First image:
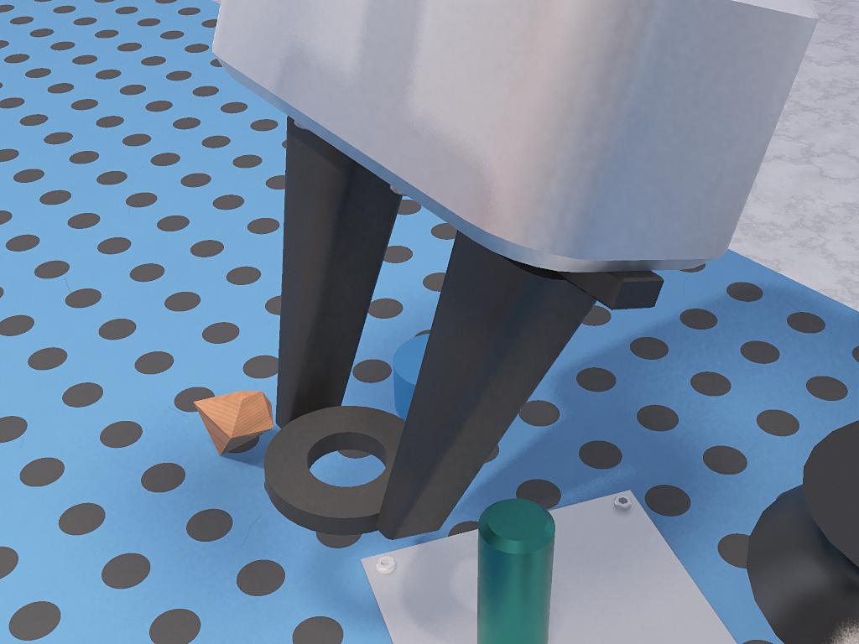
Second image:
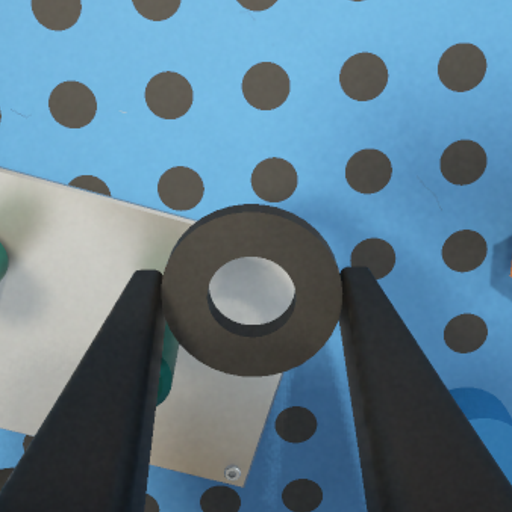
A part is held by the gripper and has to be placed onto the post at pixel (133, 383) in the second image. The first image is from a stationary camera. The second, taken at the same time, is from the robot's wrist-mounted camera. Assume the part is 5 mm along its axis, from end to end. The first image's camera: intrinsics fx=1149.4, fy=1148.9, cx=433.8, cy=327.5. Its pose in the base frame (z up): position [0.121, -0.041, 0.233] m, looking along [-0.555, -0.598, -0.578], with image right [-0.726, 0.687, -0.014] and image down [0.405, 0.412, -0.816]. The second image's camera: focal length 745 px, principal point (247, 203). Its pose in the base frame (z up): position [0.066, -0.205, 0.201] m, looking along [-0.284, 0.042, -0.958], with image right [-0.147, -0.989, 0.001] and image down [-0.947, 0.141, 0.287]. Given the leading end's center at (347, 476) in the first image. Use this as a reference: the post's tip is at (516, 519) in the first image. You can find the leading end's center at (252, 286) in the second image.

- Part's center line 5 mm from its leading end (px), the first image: (347, 460)
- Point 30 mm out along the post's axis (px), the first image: (520, 416)
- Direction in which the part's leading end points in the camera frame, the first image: [-0.03, 0.81, 0.58]
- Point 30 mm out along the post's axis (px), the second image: (111, 464)
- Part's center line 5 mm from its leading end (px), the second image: (251, 296)
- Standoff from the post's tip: 7 mm
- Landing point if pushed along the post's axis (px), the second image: (251, 273)
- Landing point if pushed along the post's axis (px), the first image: (349, 500)
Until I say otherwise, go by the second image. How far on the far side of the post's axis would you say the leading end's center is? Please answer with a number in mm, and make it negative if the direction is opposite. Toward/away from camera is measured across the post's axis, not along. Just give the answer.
-32
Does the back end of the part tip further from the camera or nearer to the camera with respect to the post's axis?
Further
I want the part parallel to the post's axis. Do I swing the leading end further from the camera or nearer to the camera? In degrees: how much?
Further, 2°
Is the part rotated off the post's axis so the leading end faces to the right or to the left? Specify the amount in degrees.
Right, 1°
